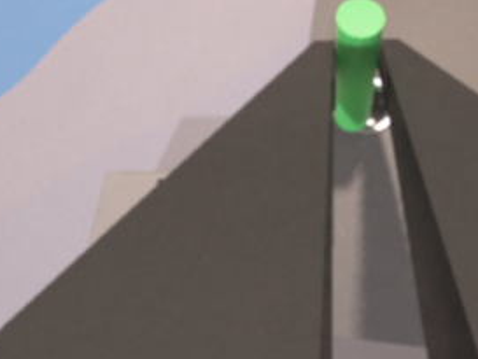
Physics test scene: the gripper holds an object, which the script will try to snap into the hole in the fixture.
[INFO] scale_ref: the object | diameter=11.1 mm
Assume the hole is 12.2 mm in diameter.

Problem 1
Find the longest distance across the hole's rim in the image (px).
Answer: 38 px

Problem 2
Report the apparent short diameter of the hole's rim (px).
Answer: 37 px

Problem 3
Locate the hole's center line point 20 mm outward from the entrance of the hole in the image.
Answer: (368, 80)

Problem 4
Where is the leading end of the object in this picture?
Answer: (352, 114)

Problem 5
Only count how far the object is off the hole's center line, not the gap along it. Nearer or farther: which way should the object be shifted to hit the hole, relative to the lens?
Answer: Farther

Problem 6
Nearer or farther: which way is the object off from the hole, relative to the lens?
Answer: Nearer

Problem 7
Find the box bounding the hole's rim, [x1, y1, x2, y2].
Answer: [349, 85, 387, 122]

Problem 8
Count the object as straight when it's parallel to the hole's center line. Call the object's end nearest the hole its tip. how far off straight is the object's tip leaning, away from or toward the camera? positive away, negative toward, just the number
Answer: -6°

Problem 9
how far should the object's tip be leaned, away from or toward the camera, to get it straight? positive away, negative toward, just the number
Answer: +6°

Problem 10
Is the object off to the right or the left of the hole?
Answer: It's off to the left.

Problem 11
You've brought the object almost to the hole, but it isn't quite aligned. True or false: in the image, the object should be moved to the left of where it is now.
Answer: False

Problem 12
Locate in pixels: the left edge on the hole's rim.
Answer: (349, 104)

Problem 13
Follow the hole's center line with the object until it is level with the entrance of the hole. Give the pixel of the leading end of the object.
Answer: (352, 115)

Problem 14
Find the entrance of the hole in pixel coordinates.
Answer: (368, 103)
